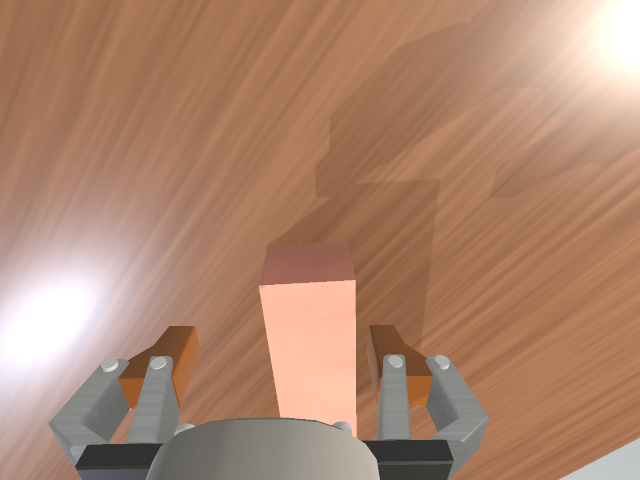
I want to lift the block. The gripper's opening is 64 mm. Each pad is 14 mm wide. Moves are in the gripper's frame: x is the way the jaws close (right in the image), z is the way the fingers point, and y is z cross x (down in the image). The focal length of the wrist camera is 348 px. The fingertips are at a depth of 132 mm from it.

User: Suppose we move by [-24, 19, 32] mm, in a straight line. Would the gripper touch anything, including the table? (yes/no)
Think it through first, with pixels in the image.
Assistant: Path of the gripper's tip: [283, 339] to [238, 321]
Height above the table: 49 mm to 17 mm
After 22 mm, a finger hits the block at [334, 316].
Answer: yes

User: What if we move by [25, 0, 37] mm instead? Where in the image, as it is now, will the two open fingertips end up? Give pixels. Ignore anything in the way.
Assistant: [272, 283] and [407, 283]

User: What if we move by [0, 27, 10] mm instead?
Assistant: [213, 369] and [359, 368]

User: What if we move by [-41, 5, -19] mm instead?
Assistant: [59, 393] and [252, 391]

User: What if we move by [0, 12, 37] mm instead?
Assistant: [223, 304] and [354, 303]

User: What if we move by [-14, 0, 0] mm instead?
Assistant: [161, 340] and [332, 339]
